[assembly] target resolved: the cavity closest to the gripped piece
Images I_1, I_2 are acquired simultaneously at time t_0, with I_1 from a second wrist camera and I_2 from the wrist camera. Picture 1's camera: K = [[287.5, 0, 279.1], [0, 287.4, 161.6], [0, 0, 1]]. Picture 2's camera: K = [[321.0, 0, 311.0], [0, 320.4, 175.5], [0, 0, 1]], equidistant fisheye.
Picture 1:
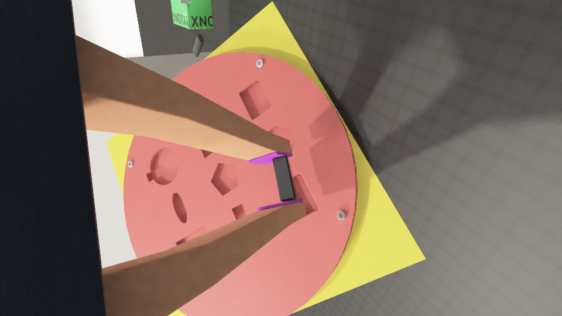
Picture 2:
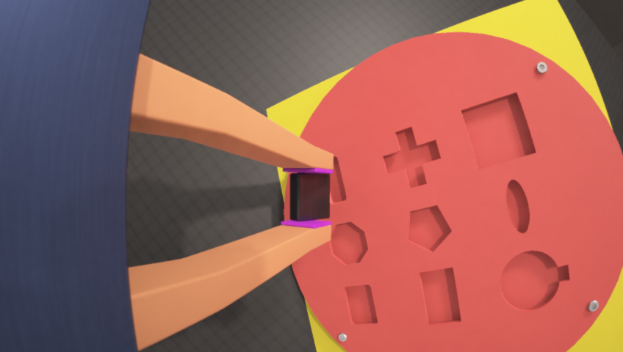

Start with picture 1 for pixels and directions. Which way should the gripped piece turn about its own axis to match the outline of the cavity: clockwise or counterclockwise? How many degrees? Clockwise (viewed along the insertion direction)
counterclockwise, 15 deg
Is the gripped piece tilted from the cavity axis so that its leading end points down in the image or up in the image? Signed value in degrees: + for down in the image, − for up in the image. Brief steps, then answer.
Leading end at (287, 182)
20 mm back along its center line: (284, 178)
If it were straight, that would be at (274, 181)
The difference has a component of 2.7 px up in the image
At about 1.65 px/mm, that's 2.7 / 1.65 = 1.6 mm
Its back end leans asin(1.6 / 20) = 5° that way, so its leading end points down in the image
=> 5
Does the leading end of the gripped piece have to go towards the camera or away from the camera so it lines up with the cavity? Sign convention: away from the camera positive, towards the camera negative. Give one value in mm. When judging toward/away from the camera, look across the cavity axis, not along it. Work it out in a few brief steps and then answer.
Picture 1: leading end at (287, 182), cavity at (302, 193)
Picture 2: leading end at (325, 195), cavity at (333, 180)
Let g be the gap along the axis, d the offset away from picture 1's camera, and s the offset downward in picture 1
s ≈ -8.2 mm
In picture 1 it looks 9.7 mm out along the axis: 0.34 g + 0.94 d + 0.06 s = 9.7
In picture 2 it looks 4.6 mm out along the axis: 0.5 g - 0.84 d - 0.2 s = 4.6
Solving: g = 15.0 mm, d = 5.4 mm
=> -5.4
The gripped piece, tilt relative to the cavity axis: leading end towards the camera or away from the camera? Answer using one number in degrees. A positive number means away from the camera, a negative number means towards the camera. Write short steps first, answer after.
Leading end at (287, 182)
20 mm back along its center line: (284, 178)
If it were straight, that would be at (274, 181)
The difference has a component of 9.1 px towards the camera
At about 1.5 px/mm, that's 9.1 / 1.5 = 6.1 mm
Its back end leans asin(6.1 / 20) = 18° that way, so its leading end points away from the camera
=> 18
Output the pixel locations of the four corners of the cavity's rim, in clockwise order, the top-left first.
(287, 179), (299, 172), (318, 208), (305, 215)
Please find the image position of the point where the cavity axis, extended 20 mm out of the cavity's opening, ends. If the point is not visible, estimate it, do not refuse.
(292, 194)
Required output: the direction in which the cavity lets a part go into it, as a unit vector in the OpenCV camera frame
[0.41, 0.08, 0.91]
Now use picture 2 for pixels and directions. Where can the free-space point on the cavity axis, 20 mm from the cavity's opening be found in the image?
(316, 180)
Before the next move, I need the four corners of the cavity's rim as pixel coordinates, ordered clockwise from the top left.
(322, 161), (336, 156), (346, 200), (331, 203)
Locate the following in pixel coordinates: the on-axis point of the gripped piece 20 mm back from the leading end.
(298, 197)
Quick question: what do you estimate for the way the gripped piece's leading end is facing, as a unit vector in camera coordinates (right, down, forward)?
[0.79, 0.00, 0.62]
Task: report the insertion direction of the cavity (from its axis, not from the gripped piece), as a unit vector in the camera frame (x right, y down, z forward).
[0.56, 0.01, 0.83]
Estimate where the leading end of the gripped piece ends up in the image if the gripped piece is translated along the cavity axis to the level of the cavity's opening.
(338, 194)
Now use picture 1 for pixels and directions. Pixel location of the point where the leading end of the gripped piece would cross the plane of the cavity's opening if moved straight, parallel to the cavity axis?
(295, 182)
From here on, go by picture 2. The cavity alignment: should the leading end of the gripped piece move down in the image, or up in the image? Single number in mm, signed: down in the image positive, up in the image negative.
-9.3
